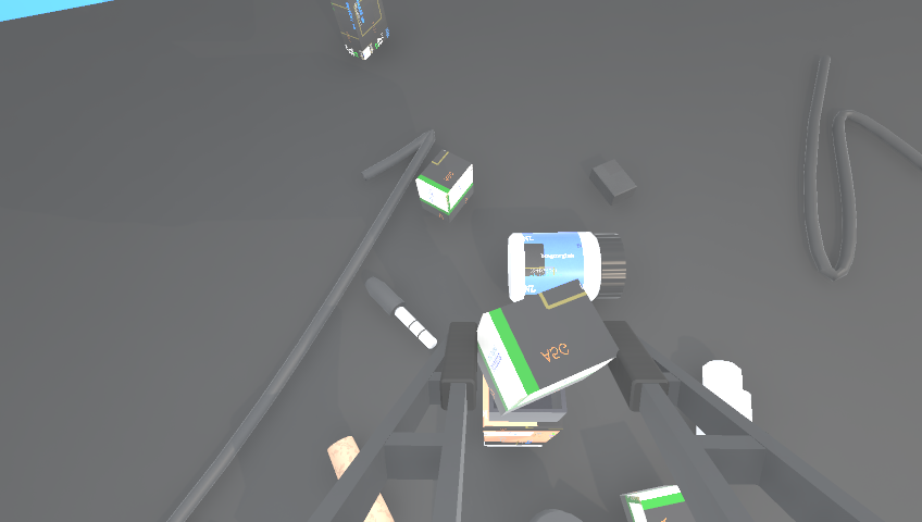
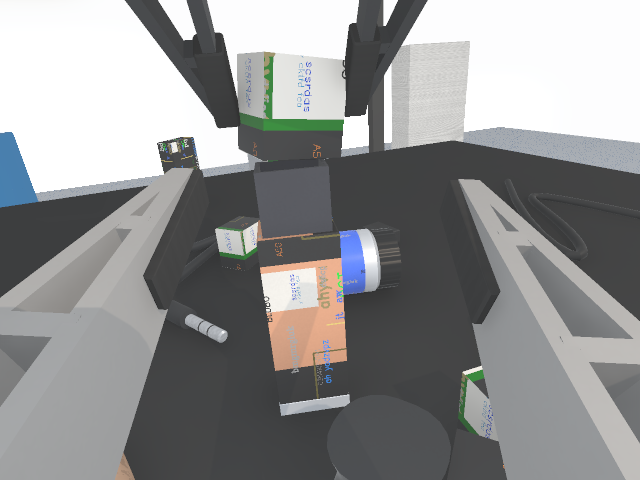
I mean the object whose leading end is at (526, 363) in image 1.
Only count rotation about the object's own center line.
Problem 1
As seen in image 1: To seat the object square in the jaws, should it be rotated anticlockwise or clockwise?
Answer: Clockwise
